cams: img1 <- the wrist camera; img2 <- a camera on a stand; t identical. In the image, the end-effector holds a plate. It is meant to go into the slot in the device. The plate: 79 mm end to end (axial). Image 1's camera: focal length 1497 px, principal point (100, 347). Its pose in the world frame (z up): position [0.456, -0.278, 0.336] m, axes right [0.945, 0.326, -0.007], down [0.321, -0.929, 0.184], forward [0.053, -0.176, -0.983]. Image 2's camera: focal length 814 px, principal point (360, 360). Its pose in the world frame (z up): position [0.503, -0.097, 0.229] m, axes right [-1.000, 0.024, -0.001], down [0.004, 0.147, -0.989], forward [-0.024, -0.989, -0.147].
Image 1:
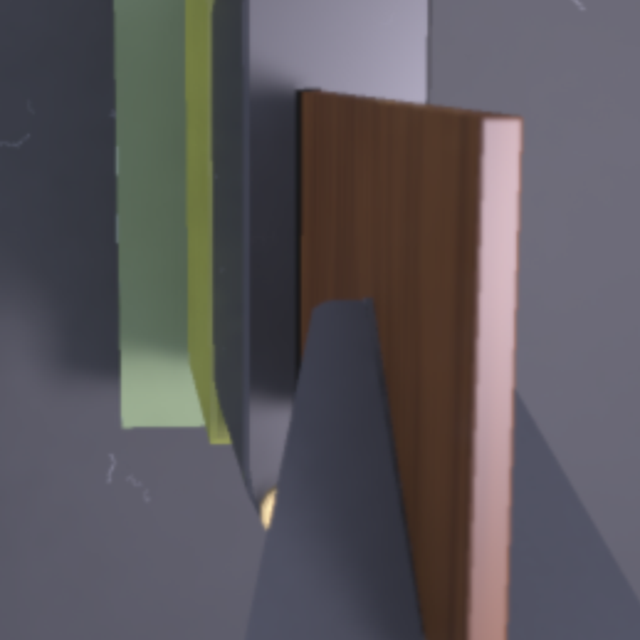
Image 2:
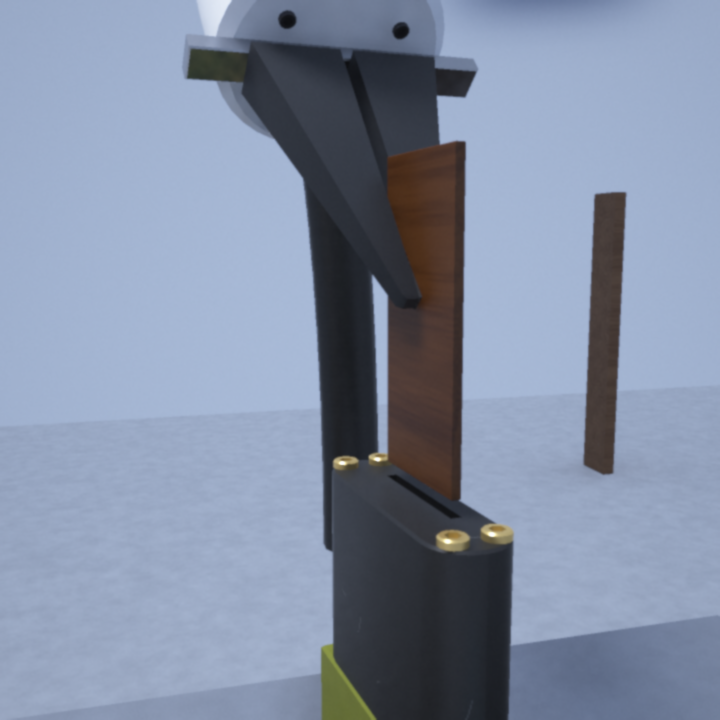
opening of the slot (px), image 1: (307, 252)
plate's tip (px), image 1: (312, 256)
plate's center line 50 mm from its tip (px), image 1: (399, 338)
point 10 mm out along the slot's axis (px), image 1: (319, 263)
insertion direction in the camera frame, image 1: [0.01, -0.18, 0.98]
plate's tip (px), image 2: (421, 479)
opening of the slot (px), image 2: (421, 494)
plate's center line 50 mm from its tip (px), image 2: (422, 274)
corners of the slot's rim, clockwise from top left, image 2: (386, 475), (396, 474), (462, 517), (450, 518)
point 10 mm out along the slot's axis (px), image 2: (421, 455)
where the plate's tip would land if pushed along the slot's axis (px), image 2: (421, 494)
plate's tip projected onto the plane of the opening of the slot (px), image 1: (308, 252)

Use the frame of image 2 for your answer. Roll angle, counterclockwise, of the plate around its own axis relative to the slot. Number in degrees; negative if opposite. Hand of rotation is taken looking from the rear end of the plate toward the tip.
0

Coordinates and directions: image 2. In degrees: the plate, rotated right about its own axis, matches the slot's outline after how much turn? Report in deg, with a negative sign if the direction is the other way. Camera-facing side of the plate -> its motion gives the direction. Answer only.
0

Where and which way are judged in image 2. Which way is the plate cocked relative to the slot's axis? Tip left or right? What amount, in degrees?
0°
